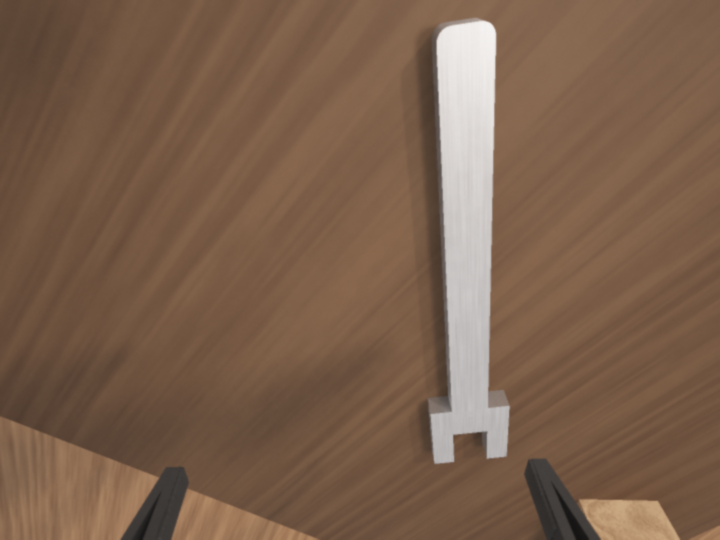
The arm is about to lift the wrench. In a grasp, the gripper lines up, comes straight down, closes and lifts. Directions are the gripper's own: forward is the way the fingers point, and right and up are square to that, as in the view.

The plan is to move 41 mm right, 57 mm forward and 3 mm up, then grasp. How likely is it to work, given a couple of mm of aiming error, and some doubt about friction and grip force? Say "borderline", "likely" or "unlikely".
borderline
